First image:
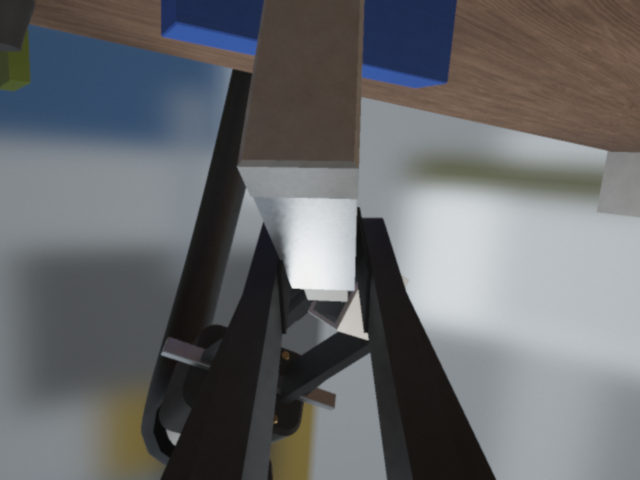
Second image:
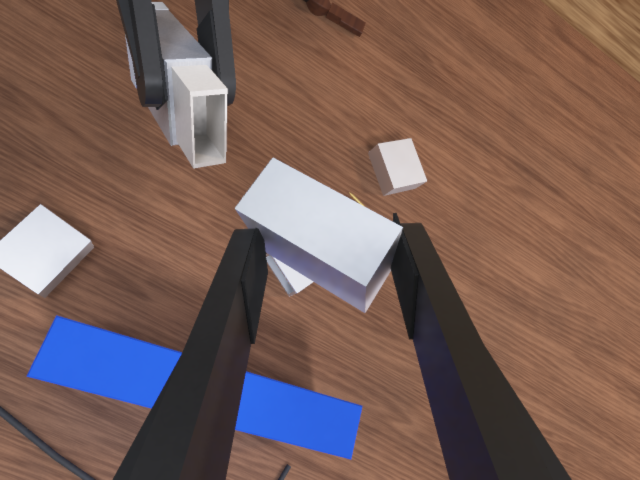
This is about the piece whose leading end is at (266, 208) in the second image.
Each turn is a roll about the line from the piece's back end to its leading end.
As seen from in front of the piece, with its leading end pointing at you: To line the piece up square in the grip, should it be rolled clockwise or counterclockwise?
Counterclockwise
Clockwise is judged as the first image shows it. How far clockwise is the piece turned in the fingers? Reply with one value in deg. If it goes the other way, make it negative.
6
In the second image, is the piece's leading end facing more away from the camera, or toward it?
Away
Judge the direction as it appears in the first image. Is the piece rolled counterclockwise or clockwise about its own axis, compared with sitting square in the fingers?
Clockwise
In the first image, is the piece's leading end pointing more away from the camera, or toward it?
Toward
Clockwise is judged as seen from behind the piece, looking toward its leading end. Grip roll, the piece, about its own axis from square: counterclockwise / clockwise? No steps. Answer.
Counterclockwise
